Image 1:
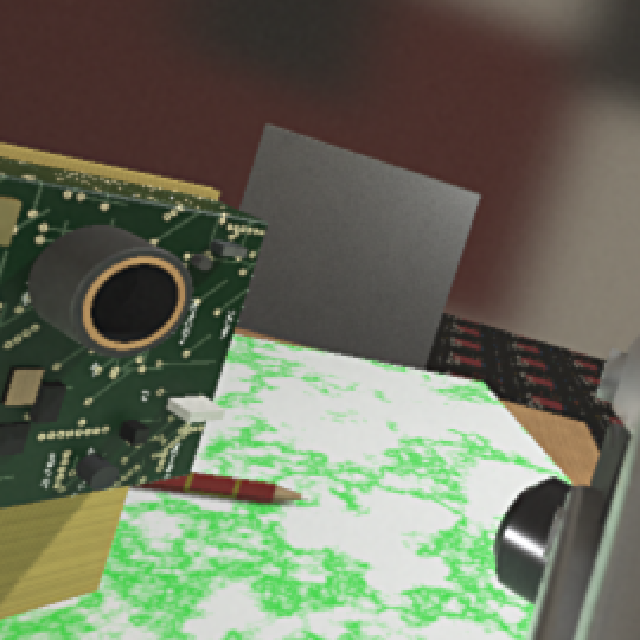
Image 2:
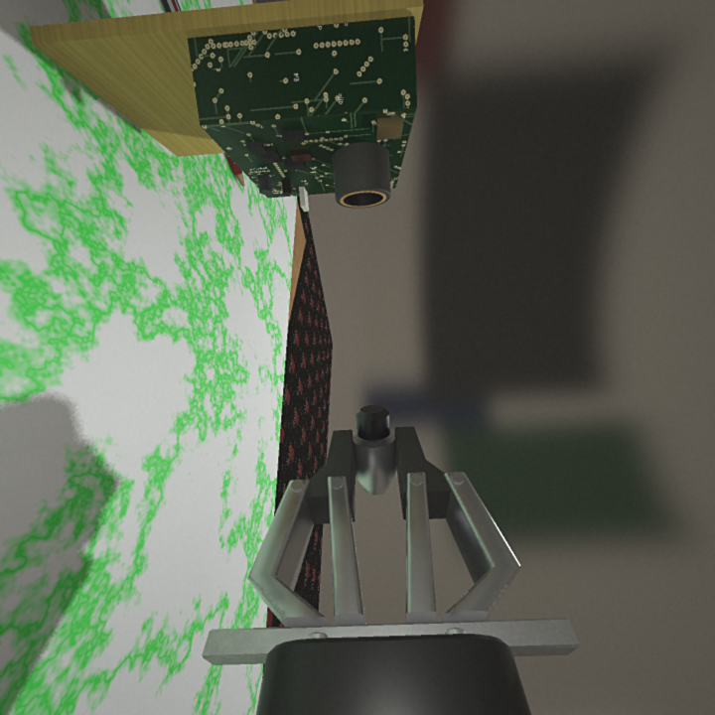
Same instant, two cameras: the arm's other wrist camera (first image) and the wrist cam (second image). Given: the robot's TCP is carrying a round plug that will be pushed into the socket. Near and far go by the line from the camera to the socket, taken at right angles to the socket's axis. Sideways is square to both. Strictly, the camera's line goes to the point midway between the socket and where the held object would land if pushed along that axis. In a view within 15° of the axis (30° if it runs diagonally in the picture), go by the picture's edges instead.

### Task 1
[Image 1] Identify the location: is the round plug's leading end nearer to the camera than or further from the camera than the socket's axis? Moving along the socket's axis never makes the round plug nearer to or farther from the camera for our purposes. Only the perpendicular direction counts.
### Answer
Further

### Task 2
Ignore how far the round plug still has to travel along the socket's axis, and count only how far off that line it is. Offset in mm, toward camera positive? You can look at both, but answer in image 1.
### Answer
-3.5 mm
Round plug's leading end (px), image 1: (518, 522)
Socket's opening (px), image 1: (136, 303)
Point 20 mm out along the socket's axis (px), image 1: (201, 340)
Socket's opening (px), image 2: (363, 199)
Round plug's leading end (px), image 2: (372, 409)
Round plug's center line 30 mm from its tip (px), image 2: (375, 468)
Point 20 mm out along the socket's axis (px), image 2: (366, 252)
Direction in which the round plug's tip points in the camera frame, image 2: [-0.07, -0.98, -0.18]
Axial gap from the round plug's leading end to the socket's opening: 87.7 mm
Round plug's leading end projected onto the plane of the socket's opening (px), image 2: (359, 202)
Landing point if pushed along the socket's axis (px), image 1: (151, 311)

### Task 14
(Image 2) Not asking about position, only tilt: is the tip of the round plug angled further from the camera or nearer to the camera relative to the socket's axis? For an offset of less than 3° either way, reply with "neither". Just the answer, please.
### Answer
neither
